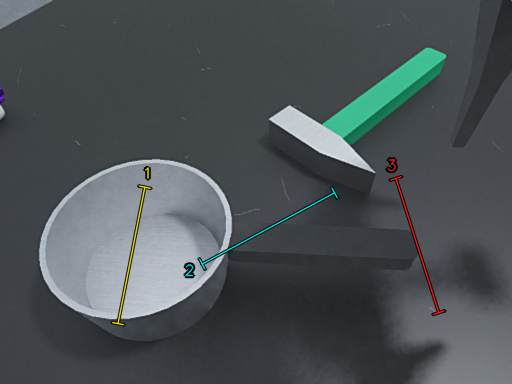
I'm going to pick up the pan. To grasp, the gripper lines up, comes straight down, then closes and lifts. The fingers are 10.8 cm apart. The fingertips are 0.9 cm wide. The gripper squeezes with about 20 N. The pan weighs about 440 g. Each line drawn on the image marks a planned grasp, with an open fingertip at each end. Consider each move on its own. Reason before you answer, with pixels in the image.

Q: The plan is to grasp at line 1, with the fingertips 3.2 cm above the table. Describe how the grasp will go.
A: Open fingertips: (144, 187) and (118, 323)
Way in: a finger hits the pan at (132, 166).
Answer: A finger hits the pan on the way in.

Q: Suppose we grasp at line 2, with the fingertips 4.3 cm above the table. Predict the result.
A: Open fingertips: (202, 264) and (334, 192)
Way in: clear.
The fingers overlap it by 1.3 cm from their tips.
Width at the pads: 2.9 cm
Once gripped, the pads press on it about 25° from head-on.
Weight: about 440 g
Center of mass: (161, 255), 5.5 cm horizontally from the middle of where it's gripped
That's more twist than the pads can resist.
Answer: It swings in the fingers, since they grip too far from its center of mass.
